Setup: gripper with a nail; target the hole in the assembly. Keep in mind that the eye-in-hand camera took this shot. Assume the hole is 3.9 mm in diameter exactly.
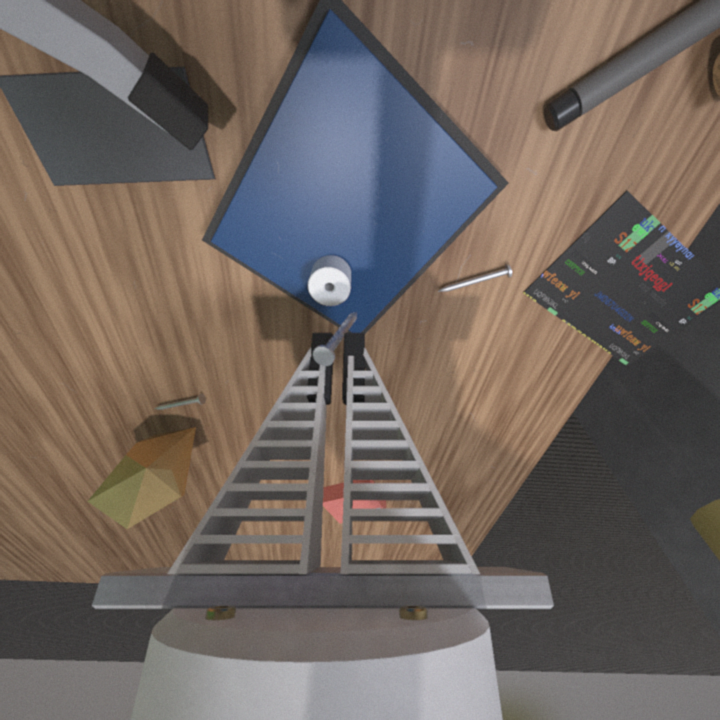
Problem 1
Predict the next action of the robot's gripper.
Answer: Tilt the nail's rear end 17° right and 4° farther from the camera, pivoting on its leading end. Move the nail 11.1 mm left and 4.5 mm closer to the camera. Then push it straight in.
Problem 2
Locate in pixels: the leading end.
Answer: (356, 312)
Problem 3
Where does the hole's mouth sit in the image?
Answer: (329, 287)
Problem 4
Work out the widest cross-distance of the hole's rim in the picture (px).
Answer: 10
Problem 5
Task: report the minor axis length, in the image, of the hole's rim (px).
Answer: 9
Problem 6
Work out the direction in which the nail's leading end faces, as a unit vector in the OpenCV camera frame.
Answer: [0.28, -0.50, 0.82]
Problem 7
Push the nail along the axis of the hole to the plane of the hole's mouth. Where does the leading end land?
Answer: (356, 301)
